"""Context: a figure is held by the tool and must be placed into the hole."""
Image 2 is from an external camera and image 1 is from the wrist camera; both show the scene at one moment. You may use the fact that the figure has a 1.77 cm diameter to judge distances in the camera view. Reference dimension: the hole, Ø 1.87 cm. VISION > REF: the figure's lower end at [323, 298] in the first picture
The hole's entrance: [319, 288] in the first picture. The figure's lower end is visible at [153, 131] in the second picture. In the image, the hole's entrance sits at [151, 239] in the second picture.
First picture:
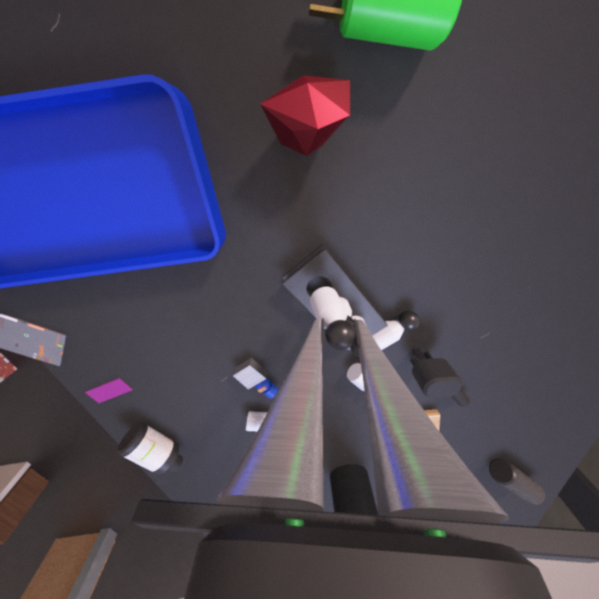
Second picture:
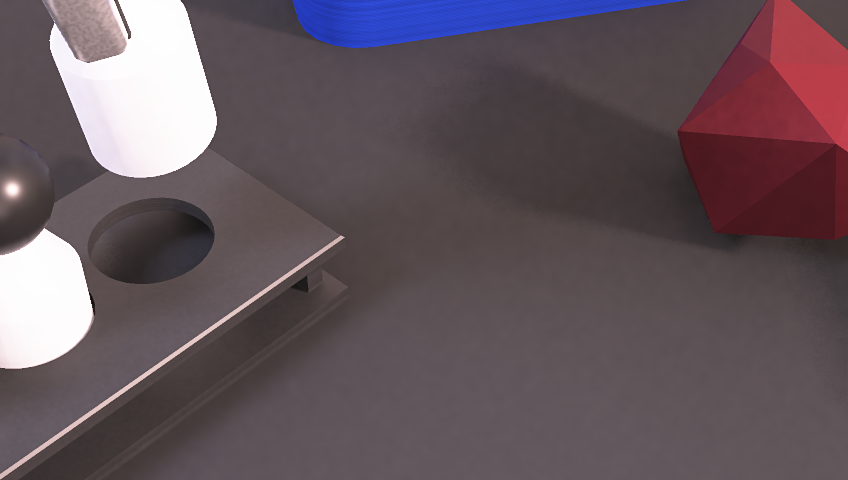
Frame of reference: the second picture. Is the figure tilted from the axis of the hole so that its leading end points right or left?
Right

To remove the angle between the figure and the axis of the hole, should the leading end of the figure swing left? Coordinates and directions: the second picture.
Yes

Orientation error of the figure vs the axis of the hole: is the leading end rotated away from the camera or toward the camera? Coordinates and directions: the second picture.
Away
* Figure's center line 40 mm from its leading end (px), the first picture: [344, 342]
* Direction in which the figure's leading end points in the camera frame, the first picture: [-0.18, -0.56, 0.81]
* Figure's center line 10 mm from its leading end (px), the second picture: [136, 79]
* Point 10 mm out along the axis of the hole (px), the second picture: [141, 188]
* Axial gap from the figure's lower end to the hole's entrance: 20.4 mm
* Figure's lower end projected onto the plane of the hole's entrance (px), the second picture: [173, 238]
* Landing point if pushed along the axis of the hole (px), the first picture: [319, 284]
